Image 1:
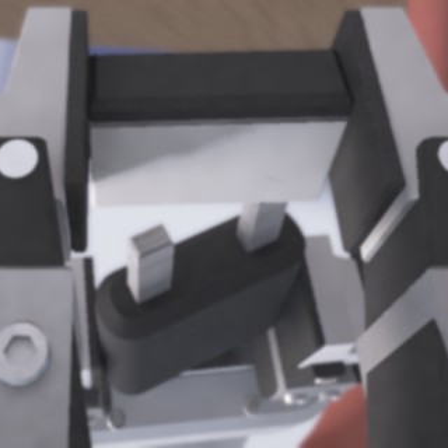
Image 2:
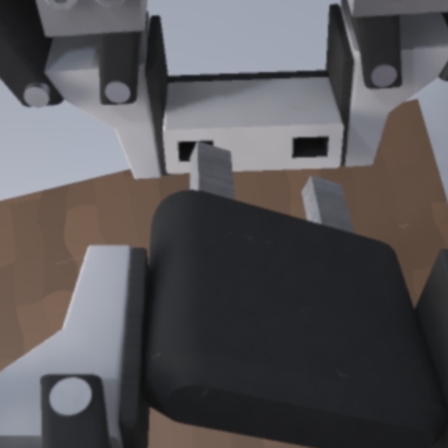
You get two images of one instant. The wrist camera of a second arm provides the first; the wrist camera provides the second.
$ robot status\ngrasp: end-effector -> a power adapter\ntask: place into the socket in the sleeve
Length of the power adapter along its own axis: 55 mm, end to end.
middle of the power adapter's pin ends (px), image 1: (211, 212)
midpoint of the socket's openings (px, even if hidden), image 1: (202, 175)
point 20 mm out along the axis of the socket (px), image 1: (193, 240)
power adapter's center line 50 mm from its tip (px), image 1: (193, 327)
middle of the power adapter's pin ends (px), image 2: (266, 170)
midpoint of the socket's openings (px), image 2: (253, 149)
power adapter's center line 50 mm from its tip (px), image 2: (299, 395)
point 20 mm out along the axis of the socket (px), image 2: (259, 211)
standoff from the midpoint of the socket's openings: 9.1 mm
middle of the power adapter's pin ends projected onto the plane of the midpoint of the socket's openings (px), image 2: (263, 144)
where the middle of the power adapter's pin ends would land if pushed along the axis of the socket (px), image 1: (217, 181)
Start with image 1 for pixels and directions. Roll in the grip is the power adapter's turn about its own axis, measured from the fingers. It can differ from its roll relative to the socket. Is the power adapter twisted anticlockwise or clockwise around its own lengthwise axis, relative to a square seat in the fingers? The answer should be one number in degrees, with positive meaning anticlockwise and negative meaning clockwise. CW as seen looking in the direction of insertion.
-19
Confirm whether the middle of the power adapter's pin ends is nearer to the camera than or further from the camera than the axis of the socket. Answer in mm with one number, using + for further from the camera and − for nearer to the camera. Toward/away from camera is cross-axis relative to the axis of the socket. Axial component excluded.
-0.5
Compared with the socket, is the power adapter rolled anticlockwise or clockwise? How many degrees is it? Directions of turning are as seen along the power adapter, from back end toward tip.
clockwise, 23°
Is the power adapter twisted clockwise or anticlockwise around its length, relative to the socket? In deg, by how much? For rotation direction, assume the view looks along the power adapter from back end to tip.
clockwise, 23°
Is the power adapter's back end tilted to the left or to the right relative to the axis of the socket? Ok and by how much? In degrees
right, 1°
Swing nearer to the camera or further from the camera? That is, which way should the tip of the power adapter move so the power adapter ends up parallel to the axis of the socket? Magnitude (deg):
further, 2°
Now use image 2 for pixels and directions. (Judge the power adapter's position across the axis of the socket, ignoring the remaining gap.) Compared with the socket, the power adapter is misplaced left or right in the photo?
Right
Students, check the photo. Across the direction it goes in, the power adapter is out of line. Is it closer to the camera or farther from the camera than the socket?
Closer
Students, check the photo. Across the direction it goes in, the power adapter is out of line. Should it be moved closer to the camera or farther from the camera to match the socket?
Farther
